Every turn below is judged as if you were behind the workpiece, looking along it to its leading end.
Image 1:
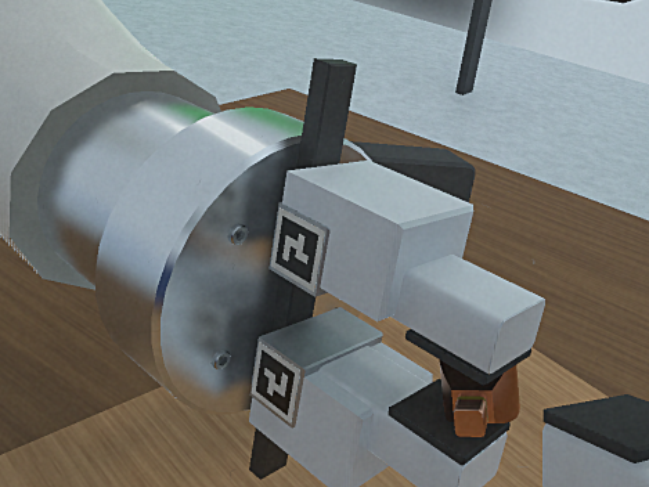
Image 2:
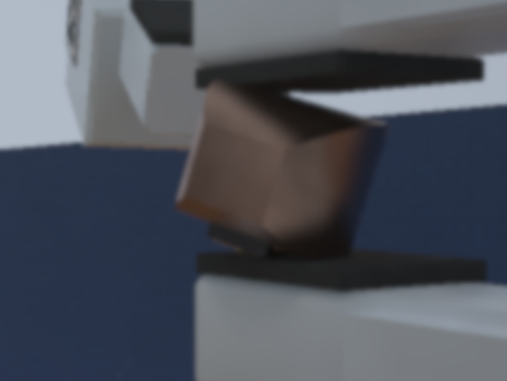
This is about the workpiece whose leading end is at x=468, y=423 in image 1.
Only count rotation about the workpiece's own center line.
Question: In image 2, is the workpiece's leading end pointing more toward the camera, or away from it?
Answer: Away
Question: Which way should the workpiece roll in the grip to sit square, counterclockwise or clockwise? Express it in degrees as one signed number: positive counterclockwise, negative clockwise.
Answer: 18
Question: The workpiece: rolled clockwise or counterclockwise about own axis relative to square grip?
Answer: Clockwise
